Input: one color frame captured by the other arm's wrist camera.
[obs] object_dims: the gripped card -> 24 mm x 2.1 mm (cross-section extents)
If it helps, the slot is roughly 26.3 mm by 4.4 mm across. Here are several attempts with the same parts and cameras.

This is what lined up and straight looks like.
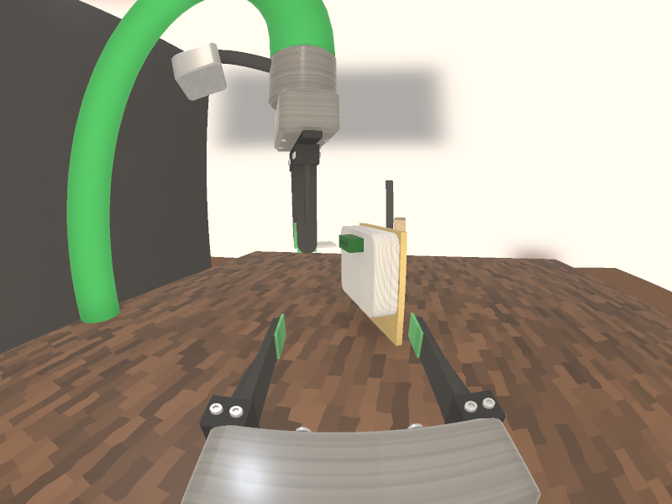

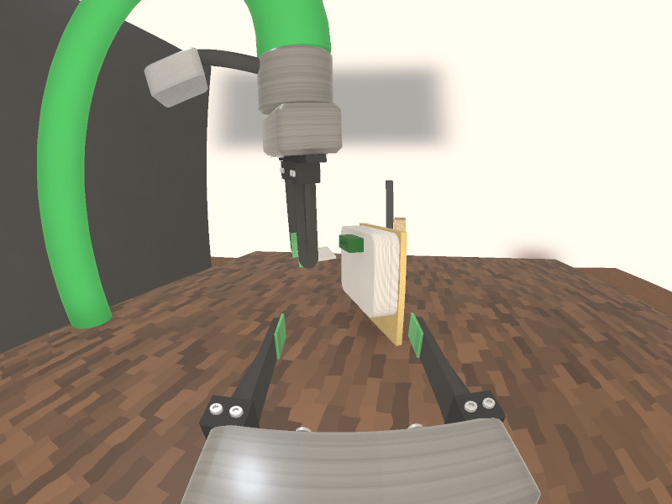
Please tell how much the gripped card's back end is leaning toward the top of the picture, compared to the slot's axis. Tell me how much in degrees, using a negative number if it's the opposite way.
-6
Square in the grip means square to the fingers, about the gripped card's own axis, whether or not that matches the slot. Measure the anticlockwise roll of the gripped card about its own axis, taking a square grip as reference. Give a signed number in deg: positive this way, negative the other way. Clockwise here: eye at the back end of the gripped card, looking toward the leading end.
-5
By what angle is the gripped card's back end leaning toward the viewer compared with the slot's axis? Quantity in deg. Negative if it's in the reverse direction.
5
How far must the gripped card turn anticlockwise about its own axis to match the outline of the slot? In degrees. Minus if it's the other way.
15
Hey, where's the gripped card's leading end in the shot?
[331, 252]
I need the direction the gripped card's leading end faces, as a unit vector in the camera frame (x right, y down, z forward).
[0.93, -0.16, 0.33]
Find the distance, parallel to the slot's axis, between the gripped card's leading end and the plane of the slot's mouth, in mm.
11 mm

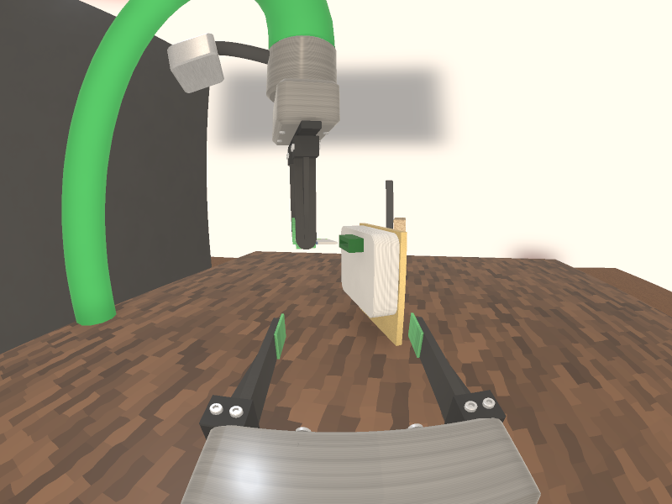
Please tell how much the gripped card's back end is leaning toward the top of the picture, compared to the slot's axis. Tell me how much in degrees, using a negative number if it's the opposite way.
2
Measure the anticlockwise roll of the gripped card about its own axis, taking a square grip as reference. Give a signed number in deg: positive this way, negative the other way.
0
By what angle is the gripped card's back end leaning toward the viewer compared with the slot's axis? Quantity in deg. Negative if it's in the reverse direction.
11
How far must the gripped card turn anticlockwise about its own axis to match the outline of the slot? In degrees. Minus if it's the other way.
0
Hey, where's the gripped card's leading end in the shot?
[332, 241]
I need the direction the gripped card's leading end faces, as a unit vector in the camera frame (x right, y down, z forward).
[0.91, -0.02, 0.42]
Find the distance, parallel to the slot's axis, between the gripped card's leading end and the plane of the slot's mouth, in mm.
12 mm

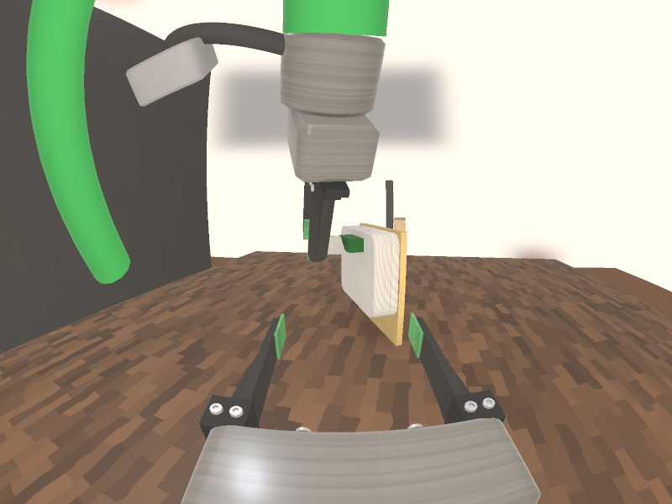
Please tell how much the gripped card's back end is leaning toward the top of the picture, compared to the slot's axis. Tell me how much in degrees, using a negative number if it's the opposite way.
3
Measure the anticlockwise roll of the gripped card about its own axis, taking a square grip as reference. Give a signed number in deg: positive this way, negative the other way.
0
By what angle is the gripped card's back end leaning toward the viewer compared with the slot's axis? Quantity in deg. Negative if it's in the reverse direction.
1
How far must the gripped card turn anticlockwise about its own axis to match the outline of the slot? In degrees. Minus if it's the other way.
35
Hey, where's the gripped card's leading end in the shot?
[342, 244]
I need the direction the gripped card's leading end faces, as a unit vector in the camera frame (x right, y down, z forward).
[0.96, -0.01, 0.27]
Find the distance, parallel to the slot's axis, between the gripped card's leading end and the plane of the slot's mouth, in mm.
0 mm

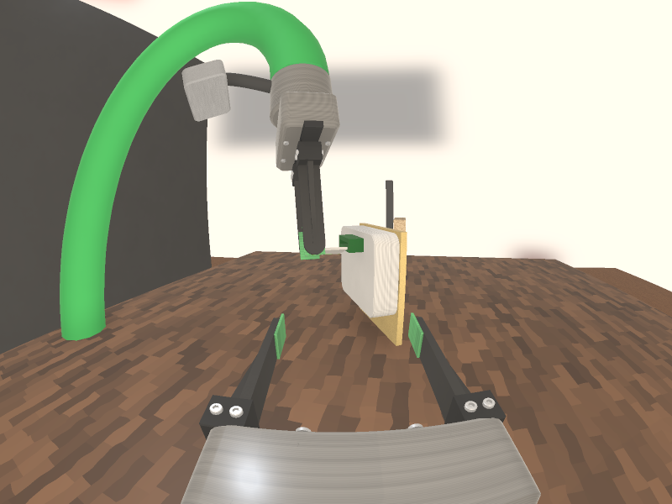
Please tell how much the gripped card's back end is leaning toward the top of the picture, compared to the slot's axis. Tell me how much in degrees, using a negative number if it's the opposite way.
0
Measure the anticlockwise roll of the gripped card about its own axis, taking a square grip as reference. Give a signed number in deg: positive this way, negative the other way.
0
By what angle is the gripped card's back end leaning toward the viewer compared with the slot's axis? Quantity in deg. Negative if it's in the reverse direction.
0
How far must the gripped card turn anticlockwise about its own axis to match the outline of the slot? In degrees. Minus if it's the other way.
-19
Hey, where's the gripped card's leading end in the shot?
[343, 250]
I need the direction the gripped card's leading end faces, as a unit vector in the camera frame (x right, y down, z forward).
[0.97, -0.05, 0.24]
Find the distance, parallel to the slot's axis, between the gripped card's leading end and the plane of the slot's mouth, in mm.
8 mm

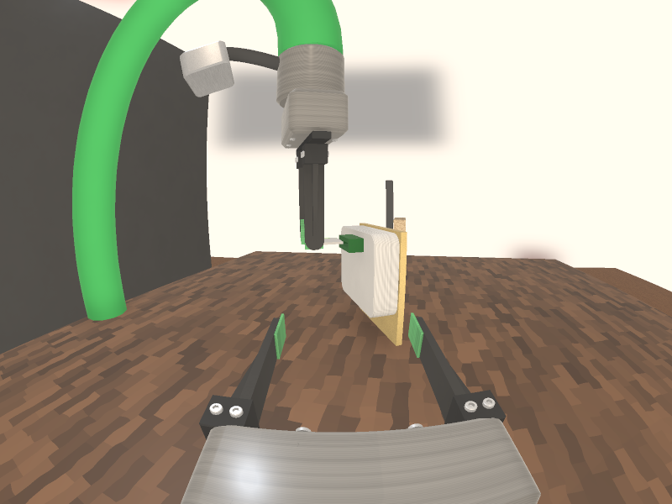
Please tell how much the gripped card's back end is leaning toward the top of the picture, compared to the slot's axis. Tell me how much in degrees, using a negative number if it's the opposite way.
0
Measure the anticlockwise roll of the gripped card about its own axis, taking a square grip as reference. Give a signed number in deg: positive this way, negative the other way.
0
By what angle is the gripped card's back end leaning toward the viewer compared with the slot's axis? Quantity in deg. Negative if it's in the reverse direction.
0
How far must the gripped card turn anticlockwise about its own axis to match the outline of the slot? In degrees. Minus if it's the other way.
2
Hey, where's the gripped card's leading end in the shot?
[339, 240]
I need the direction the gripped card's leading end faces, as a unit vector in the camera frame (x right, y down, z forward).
[0.97, -0.06, 0.24]
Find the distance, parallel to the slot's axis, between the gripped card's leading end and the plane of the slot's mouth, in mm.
2 mm

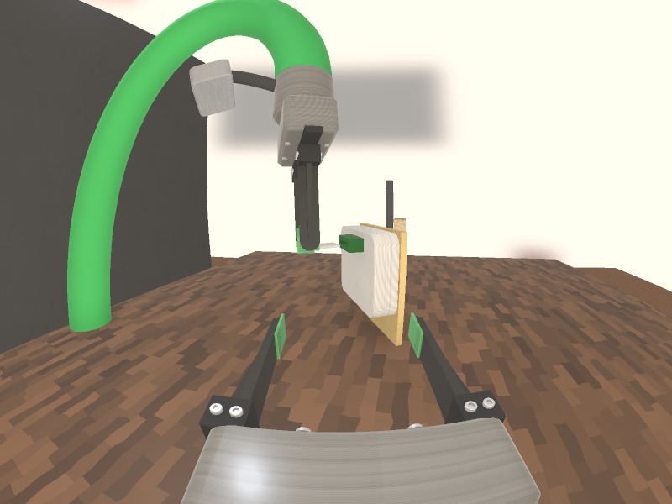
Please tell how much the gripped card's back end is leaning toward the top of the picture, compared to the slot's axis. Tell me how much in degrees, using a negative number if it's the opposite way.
-2
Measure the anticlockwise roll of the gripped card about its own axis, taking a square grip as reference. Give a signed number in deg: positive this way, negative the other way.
-13
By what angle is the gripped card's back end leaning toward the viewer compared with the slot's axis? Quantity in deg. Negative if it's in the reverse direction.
0
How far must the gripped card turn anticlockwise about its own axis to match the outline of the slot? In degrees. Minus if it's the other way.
-2
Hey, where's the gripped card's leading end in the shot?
[336, 244]
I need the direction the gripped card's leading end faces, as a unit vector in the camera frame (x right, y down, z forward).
[0.97, -0.09, 0.24]
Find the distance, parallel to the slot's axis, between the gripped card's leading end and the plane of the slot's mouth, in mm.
9 mm

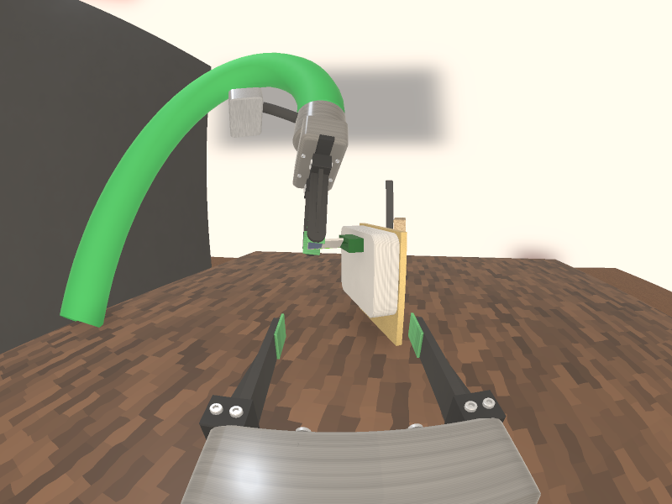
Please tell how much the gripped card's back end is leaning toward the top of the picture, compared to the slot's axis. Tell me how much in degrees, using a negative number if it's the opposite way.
0
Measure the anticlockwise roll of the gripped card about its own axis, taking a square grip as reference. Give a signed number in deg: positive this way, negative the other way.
-7
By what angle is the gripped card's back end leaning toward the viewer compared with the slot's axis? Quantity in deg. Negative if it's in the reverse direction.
-5
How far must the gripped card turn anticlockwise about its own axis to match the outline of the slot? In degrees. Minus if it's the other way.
-26
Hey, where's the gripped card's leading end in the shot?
[341, 243]
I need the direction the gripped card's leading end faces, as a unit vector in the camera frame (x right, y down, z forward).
[0.99, -0.06, 0.15]
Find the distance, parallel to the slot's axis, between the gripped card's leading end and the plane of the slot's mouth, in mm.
2 mm
